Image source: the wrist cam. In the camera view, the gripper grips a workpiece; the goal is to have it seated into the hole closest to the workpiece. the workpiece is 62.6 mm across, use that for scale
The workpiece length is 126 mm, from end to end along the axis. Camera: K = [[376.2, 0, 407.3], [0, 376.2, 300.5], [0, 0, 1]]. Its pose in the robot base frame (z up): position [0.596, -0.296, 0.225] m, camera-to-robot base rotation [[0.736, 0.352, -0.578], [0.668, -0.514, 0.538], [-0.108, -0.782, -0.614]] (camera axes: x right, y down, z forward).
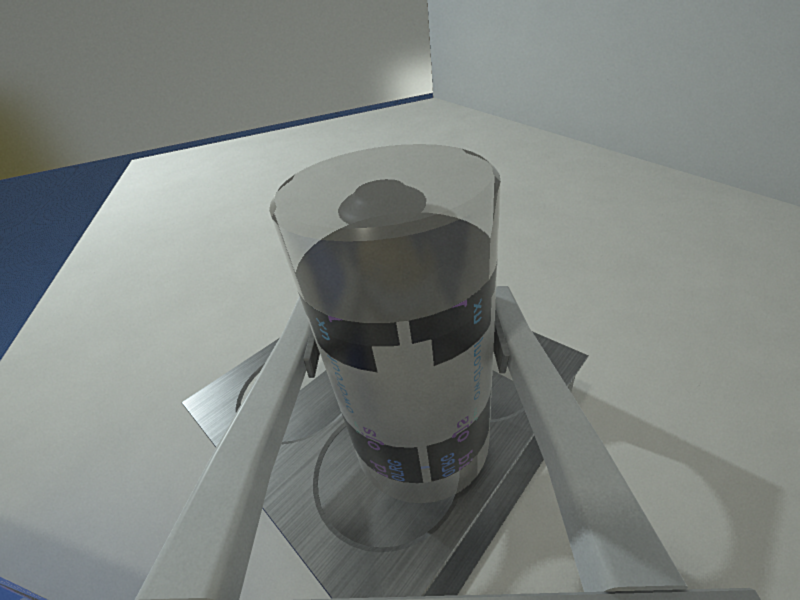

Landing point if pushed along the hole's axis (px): (423, 443)
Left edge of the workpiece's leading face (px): (361, 451)
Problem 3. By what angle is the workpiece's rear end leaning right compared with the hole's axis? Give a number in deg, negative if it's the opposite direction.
0
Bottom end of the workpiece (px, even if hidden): (422, 437)
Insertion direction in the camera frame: [0.11, 0.78, 0.61]
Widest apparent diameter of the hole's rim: 148 px
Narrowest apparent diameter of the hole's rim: 133 px
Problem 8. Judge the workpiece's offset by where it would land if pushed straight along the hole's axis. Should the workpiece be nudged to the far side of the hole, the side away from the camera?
No
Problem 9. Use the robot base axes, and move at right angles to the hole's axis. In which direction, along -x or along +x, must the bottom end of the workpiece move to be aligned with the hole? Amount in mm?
5.4 mm -x
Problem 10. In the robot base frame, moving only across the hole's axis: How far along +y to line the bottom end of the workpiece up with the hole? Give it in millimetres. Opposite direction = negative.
-19.2
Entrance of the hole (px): (387, 466)
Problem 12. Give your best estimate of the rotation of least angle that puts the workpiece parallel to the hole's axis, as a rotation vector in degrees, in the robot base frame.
[0, 0, 0]
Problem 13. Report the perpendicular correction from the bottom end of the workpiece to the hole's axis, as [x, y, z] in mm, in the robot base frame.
[-5.4, -19.2, 0.0]
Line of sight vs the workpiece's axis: 32 degrees
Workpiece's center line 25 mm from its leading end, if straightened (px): (417, 405)
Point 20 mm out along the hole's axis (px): (381, 442)
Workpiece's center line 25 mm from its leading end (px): (417, 405)
